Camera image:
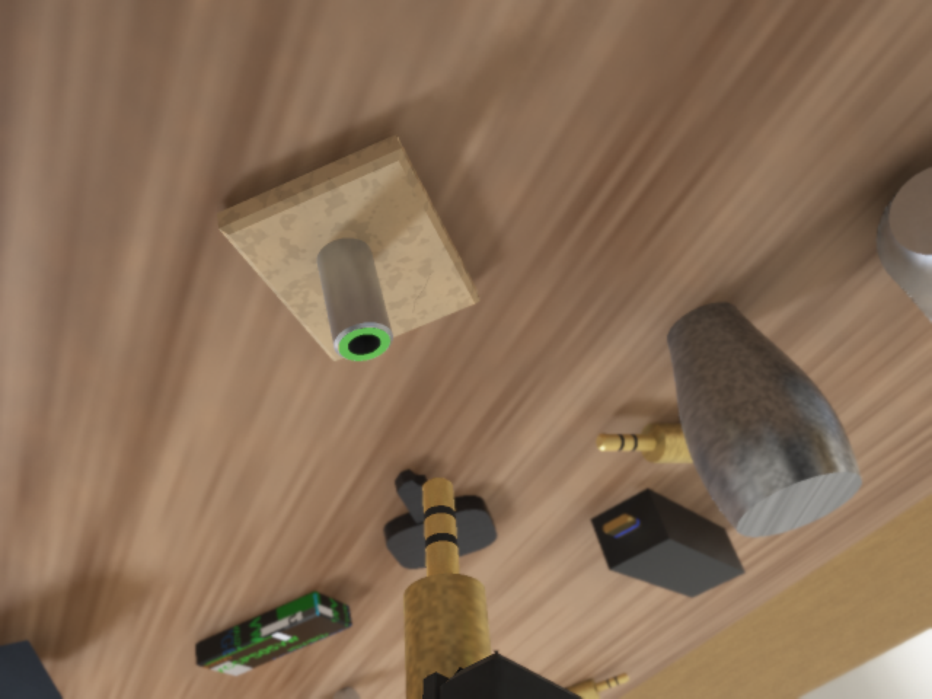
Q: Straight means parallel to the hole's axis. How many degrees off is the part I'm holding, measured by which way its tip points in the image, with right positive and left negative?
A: 9°
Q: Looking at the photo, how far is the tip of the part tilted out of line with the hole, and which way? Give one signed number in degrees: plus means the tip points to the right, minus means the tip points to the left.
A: 9°
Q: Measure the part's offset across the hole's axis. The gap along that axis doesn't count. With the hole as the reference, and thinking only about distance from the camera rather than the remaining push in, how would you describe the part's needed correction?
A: Closer to the camera
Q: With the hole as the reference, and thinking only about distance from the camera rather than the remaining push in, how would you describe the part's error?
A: Further from the camera than the target
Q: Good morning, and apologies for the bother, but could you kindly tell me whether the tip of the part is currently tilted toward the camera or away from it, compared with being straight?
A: Away
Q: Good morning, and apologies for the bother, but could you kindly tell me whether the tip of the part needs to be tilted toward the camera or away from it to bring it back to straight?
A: Toward
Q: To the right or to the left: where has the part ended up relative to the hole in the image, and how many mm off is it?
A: To the right, 4.5 mm
